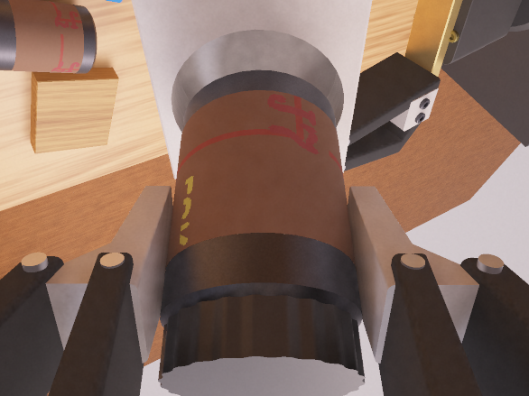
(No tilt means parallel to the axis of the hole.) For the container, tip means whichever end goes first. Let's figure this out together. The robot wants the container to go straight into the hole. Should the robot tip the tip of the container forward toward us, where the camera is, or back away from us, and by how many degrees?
Back away from us, 6 degrees.

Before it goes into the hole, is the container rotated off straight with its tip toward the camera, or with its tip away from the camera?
It's rotated with its tip toward the camera.

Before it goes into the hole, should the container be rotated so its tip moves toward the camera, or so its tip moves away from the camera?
It should be rotated so its tip moves away from the camera.

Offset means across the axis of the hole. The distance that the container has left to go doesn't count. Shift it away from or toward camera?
Toward

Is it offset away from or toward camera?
Away
